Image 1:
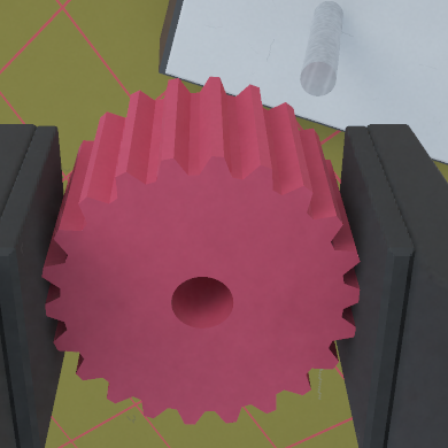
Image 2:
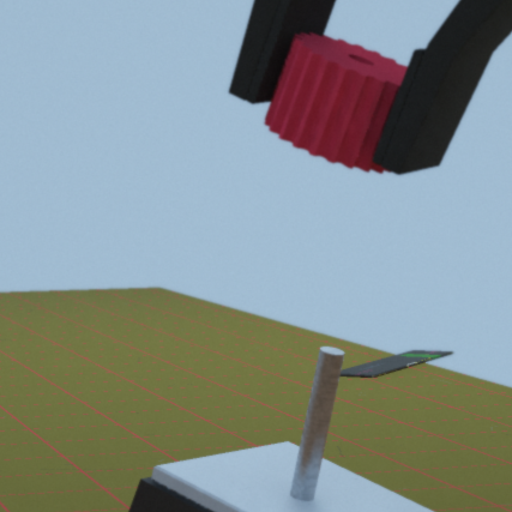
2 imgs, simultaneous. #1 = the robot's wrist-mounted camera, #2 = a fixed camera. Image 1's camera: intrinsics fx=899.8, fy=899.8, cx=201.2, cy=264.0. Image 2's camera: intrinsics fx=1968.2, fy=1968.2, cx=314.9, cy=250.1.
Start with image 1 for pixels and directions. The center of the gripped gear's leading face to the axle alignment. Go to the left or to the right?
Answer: right

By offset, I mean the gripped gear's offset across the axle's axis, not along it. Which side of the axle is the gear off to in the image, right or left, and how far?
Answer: Left, 10.1 mm

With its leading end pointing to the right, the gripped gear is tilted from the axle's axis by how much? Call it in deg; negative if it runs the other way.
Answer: -9
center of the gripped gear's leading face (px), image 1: (202, 205)
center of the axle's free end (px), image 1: (318, 79)
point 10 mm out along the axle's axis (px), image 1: (314, 103)
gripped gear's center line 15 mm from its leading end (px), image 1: (202, 278)
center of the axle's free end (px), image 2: (332, 350)
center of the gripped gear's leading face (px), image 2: (329, 144)
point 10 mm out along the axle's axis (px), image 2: (341, 306)
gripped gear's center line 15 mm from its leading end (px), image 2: (354, 78)
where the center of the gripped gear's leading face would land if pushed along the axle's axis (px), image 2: (290, 336)
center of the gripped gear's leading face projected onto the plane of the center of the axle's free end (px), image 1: (249, 74)

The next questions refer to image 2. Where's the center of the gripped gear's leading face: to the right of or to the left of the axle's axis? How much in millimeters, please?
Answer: left, 9.4 mm

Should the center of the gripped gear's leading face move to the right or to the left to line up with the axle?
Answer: right
